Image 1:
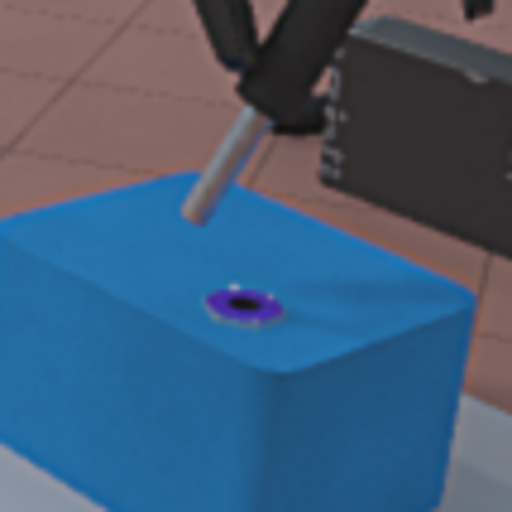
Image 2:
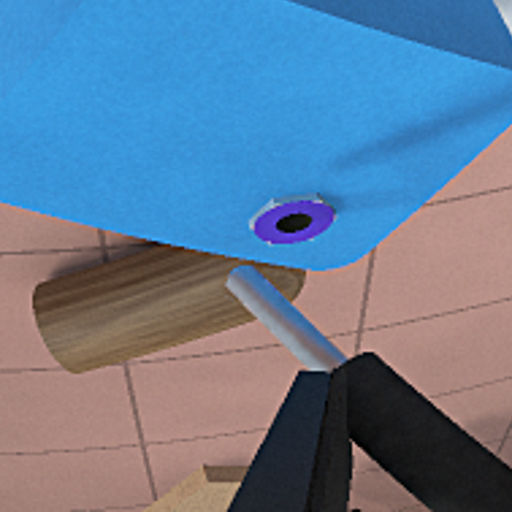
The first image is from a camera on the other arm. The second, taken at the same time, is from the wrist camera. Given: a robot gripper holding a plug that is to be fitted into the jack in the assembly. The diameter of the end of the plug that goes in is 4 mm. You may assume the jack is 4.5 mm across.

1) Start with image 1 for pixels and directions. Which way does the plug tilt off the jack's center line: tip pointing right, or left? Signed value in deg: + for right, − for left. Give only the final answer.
-25.3
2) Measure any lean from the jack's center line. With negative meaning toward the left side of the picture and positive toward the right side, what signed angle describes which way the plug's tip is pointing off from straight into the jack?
-25.3°
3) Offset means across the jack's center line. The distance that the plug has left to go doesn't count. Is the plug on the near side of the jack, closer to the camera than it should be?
No
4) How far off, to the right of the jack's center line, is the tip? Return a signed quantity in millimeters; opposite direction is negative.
-8
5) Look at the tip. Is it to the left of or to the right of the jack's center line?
Left
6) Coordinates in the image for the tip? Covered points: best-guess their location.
(192, 220)
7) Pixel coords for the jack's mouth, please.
(244, 304)
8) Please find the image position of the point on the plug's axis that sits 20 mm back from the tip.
(272, 92)
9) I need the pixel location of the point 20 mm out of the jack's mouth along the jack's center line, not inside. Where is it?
(261, 155)
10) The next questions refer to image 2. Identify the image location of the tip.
(237, 273)
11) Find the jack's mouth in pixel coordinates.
(294, 222)
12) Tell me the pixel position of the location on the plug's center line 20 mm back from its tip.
(358, 391)
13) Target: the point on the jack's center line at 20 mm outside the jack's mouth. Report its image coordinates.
(339, 361)
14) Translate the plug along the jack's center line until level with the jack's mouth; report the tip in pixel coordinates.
(222, 215)
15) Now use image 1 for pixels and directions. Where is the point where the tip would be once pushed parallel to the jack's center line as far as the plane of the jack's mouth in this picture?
(185, 281)
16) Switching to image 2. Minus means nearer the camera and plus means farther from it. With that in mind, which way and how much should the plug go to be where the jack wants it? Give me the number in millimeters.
+5 mm
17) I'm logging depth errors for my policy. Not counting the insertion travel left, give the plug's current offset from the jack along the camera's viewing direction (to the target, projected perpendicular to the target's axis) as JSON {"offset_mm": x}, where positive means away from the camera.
{"offset_mm": -5}
